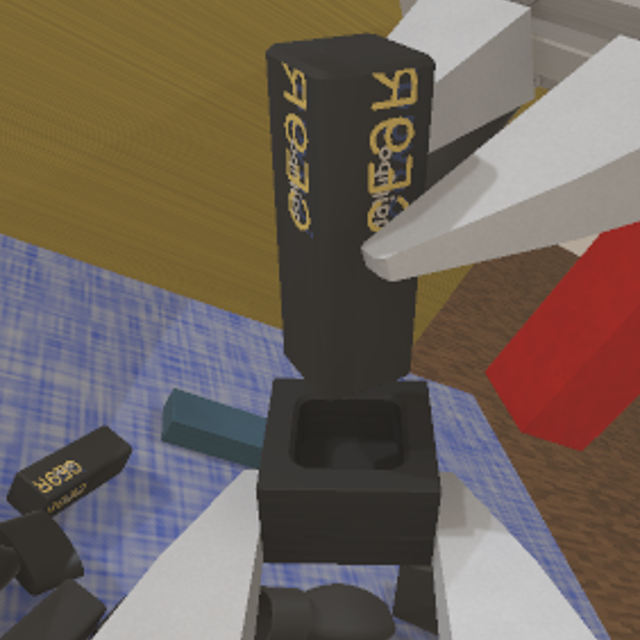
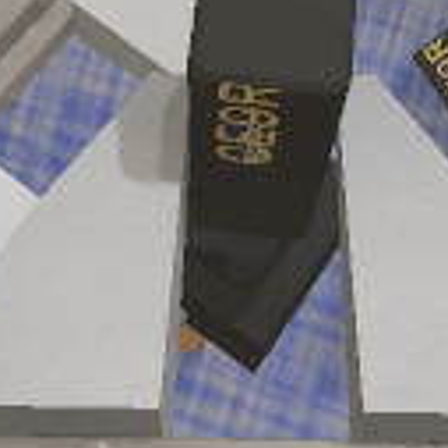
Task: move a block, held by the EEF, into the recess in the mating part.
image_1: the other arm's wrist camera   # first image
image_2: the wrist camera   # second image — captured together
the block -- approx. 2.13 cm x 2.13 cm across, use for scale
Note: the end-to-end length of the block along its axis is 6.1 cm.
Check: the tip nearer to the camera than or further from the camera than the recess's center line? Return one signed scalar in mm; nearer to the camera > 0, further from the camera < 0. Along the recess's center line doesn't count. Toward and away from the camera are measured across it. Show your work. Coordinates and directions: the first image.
The first image: tip at (346, 364), recess at (349, 428)
The second image: tip at (254, 179), recess at (235, 203)
Let g be the gap along the axis, d the offset away from the first image's camera, and s the offset to the right in the first image
s ≈ -0.9 mm
In the first image it looks 13.7 mm out along the axis: 0.76 g + 0.65 d = 13.7
In the second image it looks 3.0 mm across the axis (right is positive): 0.87 d - 0.5 s = 3.0
Solving: g = 15.5 mm, d = 2.9 mm
=> -2.9
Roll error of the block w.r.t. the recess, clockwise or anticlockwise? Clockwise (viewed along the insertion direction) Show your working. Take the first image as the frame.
Across its tip, its midline runs from (305, 377) to (384, 352)
Matched to the recess, that would run from (301, 364) to (391, 365)
So it's rolled about 29° anticlockwise
=> anticlockwise
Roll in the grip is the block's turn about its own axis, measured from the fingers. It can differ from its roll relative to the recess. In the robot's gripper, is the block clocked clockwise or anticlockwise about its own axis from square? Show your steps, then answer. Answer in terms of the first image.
Across its tip, its midline runs from (305, 377) to (384, 352)
Square in the fingers, that would run from (307, 379) to (382, 350)
So it's rolled about 5° clockwise
=> clockwise
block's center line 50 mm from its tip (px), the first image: (348, 121)
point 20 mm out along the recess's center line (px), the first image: (350, 355)
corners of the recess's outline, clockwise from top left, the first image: (299, 395), (400, 396), (405, 466), (292, 464)
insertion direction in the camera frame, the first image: [0.00, 0.77, 0.64]
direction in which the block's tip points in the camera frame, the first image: [0.00, 0.77, 0.64]
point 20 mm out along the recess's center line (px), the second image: (238, 165)
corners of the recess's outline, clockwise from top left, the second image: (221, 123), (321, 190), (250, 291), (147, 217)
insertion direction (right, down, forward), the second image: [-0.03, 0.52, 0.86]
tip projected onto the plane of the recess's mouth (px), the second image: (250, 208)
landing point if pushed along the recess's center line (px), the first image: (345, 420)
